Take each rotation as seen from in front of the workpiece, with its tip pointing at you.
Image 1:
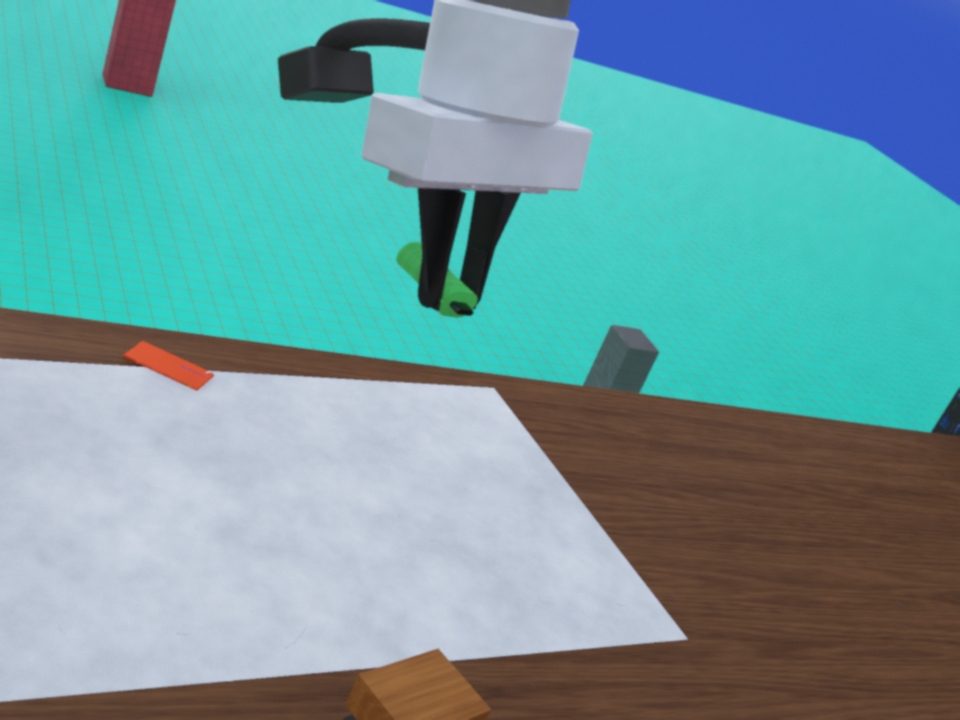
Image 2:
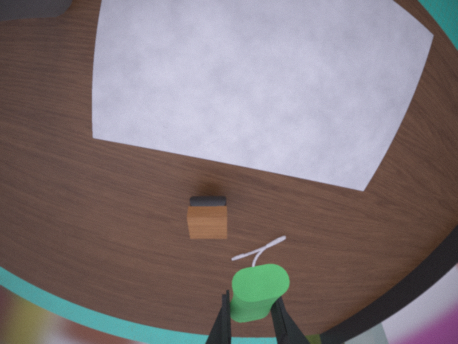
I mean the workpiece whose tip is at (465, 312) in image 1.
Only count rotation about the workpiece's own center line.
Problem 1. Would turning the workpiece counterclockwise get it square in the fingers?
Yes
